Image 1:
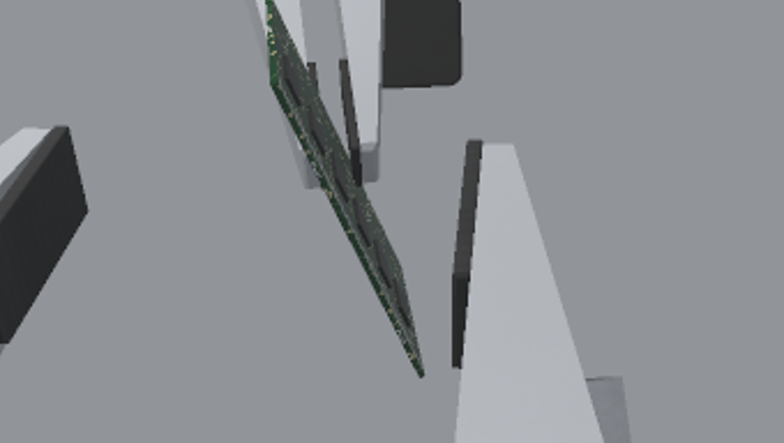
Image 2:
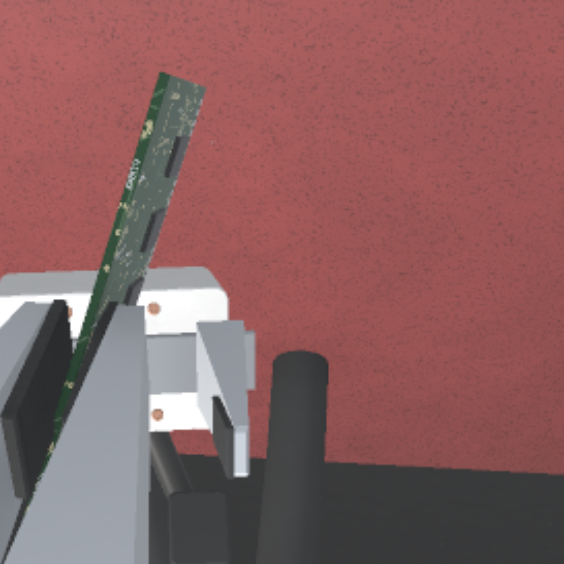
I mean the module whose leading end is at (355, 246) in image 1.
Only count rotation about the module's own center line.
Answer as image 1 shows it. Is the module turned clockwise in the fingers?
No
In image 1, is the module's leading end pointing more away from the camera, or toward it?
Toward
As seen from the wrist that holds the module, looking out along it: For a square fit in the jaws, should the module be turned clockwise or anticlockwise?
Anticlockwise
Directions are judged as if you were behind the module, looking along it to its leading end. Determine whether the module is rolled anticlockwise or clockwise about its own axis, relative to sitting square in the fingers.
Clockwise
